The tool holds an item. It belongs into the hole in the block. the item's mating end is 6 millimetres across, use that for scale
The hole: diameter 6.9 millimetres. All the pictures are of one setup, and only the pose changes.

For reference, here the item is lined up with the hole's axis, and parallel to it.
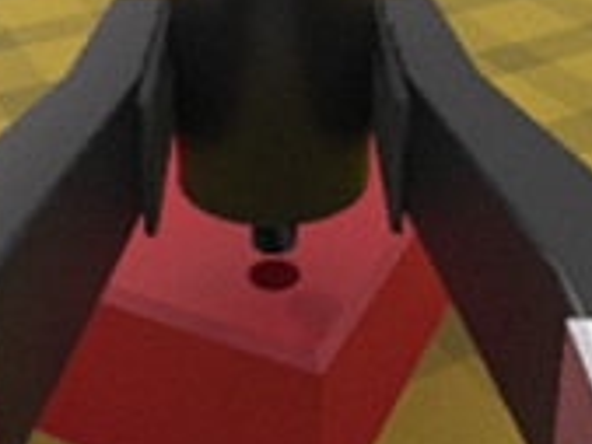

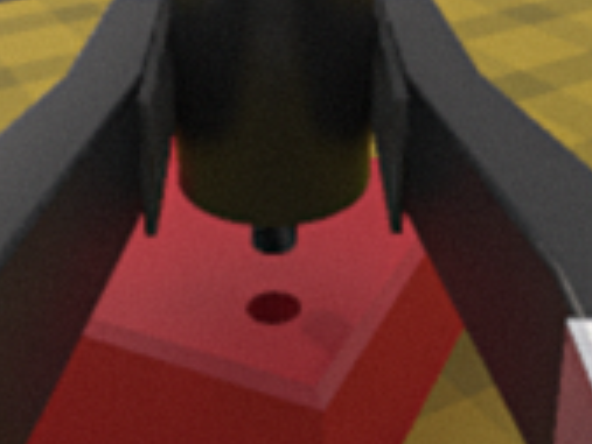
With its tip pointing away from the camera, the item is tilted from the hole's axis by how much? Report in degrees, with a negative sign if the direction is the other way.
+2
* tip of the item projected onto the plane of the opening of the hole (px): (275,285)

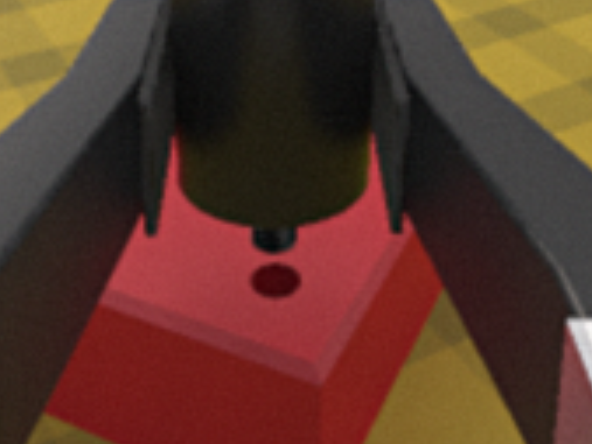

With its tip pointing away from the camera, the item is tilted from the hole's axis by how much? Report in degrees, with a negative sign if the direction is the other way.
-4
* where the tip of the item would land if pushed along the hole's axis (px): (274,296)

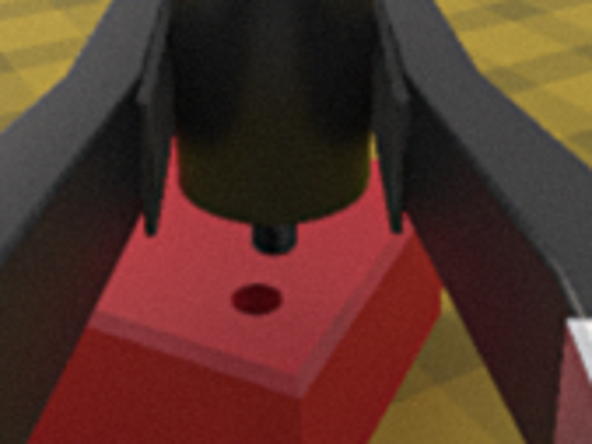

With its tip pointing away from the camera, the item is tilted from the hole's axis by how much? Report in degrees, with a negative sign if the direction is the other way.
0
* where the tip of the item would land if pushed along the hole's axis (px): (274,310)

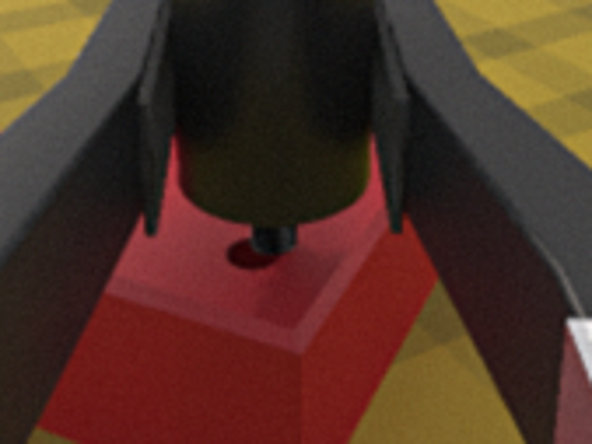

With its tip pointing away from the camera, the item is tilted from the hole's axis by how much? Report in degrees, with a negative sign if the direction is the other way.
0
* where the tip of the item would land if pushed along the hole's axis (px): (274,244)

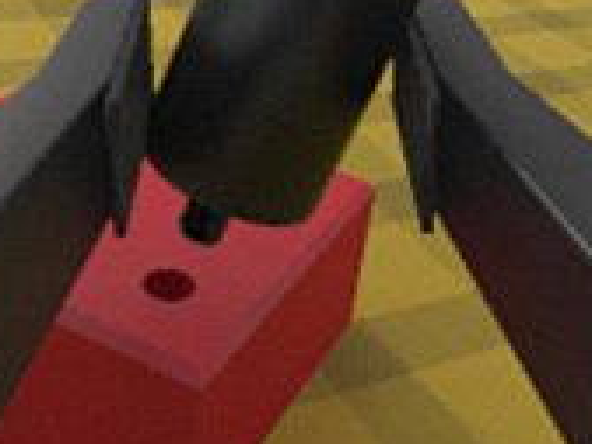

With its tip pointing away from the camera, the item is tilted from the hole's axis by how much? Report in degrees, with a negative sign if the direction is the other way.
-1
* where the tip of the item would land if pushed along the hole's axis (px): (190,291)

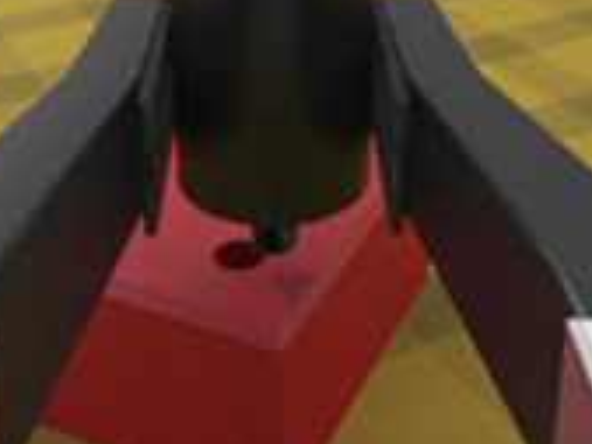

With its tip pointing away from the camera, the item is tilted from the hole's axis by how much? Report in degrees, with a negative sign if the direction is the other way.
0
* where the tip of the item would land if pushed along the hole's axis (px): (274,263)

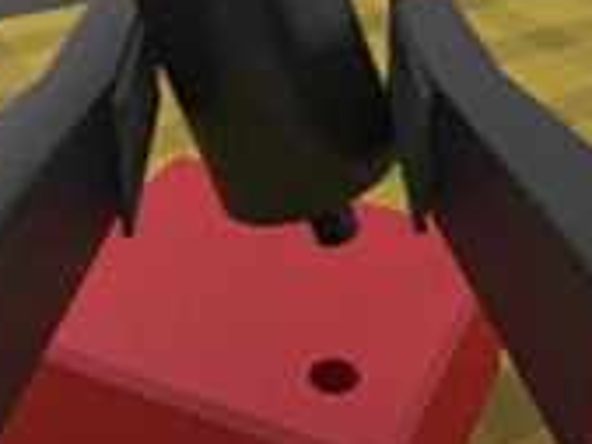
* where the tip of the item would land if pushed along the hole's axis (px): (335,376)
